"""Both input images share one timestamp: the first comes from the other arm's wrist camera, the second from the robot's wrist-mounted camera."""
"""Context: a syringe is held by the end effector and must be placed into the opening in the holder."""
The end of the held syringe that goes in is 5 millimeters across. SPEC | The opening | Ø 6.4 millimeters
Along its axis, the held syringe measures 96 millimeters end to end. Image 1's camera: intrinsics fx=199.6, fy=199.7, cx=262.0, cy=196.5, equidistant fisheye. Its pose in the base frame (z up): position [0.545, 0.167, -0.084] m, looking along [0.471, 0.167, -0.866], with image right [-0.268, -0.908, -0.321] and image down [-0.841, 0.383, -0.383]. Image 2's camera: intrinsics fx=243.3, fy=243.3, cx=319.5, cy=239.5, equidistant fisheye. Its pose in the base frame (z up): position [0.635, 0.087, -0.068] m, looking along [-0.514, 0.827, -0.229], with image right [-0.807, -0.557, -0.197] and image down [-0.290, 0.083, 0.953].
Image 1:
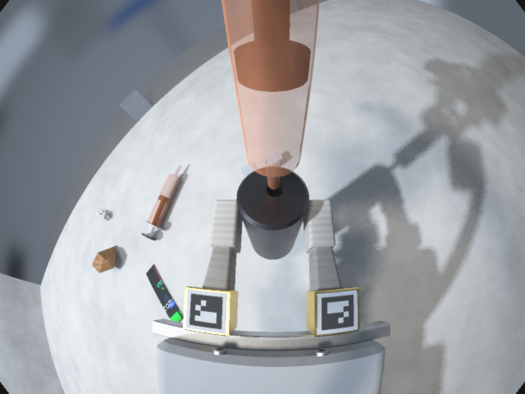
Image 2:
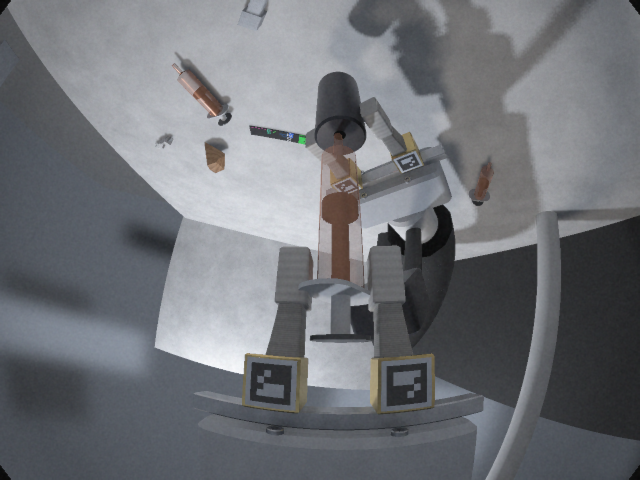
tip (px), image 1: (273, 184)
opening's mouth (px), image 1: (274, 189)
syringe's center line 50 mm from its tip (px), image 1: (272, 45)
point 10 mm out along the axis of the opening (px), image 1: (274, 174)
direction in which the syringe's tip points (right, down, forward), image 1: [0.05, 0.48, 0.88]
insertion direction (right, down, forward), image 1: [0.05, 0.48, 0.88]
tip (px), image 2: (338, 136)
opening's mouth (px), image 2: (339, 135)
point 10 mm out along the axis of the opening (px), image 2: (340, 147)
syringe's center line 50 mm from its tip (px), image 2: (340, 217)
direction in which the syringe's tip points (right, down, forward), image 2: [0.03, -0.89, 0.46]
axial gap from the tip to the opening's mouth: 1.7 mm
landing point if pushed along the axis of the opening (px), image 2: (337, 134)
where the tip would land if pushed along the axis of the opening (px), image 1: (273, 186)

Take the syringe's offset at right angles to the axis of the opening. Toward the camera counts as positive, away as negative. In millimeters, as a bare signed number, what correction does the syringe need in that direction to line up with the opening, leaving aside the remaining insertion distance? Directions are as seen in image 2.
-0.8

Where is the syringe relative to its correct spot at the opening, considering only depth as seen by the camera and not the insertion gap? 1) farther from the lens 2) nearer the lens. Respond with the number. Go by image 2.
2

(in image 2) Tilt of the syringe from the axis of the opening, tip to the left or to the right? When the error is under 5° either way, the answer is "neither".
neither

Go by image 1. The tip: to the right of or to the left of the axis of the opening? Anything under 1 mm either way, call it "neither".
neither
